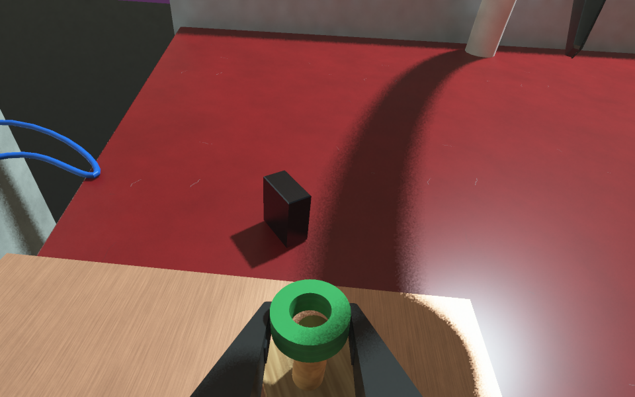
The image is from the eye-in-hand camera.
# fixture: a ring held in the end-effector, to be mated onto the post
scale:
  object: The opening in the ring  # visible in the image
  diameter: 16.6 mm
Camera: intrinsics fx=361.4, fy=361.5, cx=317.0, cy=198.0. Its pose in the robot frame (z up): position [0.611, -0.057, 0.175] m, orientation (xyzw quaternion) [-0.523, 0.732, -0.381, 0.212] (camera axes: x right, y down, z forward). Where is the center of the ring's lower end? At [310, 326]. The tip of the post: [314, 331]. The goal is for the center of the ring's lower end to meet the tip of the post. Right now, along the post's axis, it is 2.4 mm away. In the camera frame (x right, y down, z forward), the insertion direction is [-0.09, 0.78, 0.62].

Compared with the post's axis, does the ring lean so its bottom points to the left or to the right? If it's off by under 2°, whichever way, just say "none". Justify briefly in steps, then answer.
Bottom at [310, 326]
10 mm back along its center line: [310, 310]
If it were straight, that would be at [311, 312]
The difference has a component of 1.8 px to the left
At about 2.58 px/mm, that's 1.8 / 2.58 = 0.7 mm
Its top leans asin(0.7 / 10) = 4° that way, so its bottom points to the right
Final answer: Right

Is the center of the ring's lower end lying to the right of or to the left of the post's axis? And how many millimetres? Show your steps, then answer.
Bottom at [310, 326], post at [314, 331]
Gap along the axis ≈ 2.4 mm
Pushed straight on, it lands at [309, 330]
Its miss has a component of 4.9 px to the left
Scale that way ≈ 2.45 px/mm
Offset = 4.9 / 2.45 = 2.0 mm
Final answer: Left, 2.0 mm

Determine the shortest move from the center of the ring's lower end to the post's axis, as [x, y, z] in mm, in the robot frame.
[-0.9, -1.8, 0.0]

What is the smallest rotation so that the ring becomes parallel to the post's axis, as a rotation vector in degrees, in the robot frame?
[1, -6, 0]

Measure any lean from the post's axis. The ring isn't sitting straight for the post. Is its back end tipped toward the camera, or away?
Away

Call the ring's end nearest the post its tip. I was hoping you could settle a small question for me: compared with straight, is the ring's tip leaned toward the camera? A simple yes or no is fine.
Yes

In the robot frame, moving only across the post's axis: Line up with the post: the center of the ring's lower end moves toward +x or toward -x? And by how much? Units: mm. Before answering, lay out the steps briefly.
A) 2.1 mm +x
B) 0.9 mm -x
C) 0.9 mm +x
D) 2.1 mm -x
Move to the right ≈ 2.0 mm, along [-0.47, -0.88, 0.00]
Move further from the camera ≈ 0.0 mm, along [0.88, -0.47, 0.00]
x: 2.0 × -0.47 + 0.0 × 0.88 = -0.9 mm
Final answer: B

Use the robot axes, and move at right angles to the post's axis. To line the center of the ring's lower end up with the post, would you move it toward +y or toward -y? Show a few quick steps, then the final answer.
Move to the right ≈ 2.0 mm, along [-0.47, -0.88, 0.00]
Move further from the camera ≈ 0.0 mm, along [0.88, -0.47, 0.00]
y: 2.0 × -0.88 + 0.0 × -0.47 = -1.8 mm
Final answer: -y
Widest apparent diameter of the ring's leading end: 78 px
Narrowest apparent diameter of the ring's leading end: 66 px
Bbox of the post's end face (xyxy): [296, 315, 332, 348]
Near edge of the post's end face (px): [312, 347]
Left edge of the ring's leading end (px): [271, 322]
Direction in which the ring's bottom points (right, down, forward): [-0.03, 0.83, 0.55]
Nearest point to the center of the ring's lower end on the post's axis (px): [314, 327]
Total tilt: 6°
